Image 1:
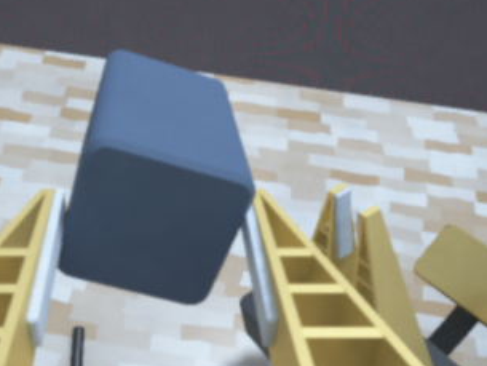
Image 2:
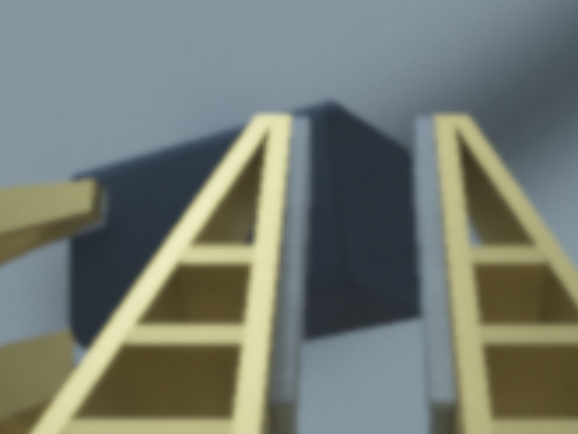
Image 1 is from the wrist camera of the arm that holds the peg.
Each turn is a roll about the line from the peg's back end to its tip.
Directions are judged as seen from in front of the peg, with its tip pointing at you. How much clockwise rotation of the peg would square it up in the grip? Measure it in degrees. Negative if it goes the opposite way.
17.4
